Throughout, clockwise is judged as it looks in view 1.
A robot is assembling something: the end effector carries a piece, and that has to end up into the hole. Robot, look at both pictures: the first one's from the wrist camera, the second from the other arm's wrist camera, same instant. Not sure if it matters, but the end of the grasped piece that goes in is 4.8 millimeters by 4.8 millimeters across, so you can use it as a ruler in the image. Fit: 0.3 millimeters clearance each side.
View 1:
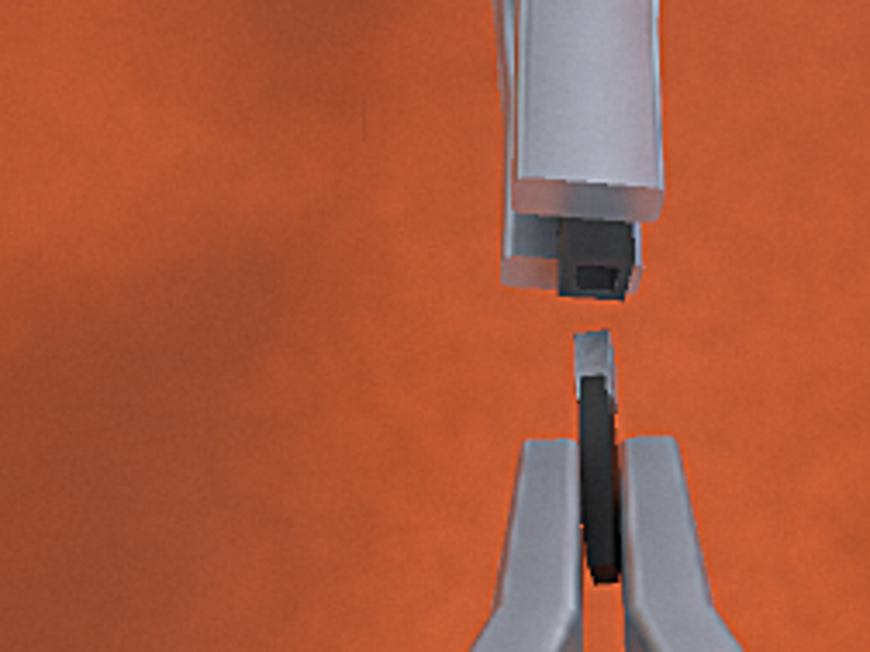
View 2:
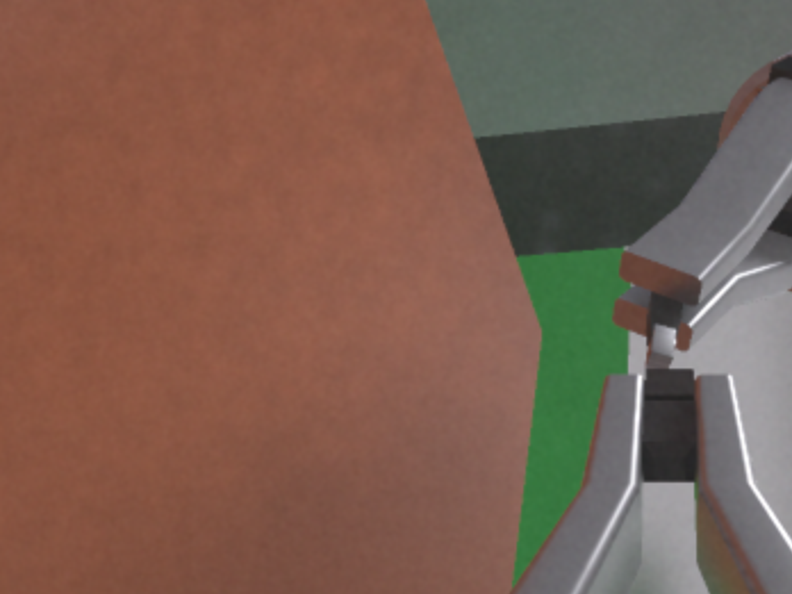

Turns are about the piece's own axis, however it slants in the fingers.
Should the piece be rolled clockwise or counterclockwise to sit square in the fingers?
Clockwise
